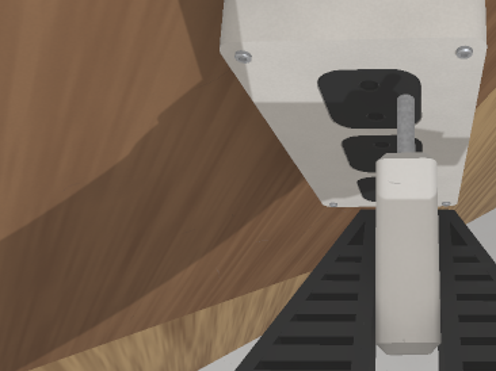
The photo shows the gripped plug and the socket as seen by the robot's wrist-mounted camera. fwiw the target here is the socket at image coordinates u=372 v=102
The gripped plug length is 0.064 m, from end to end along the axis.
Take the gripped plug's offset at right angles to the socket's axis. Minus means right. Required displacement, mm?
9 mm
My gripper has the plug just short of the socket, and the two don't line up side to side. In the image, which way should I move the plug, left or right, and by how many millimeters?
Left, 9 mm
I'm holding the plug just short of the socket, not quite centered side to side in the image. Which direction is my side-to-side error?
Rightward.
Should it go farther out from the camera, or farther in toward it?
Farther out from the camera, 13 mm.
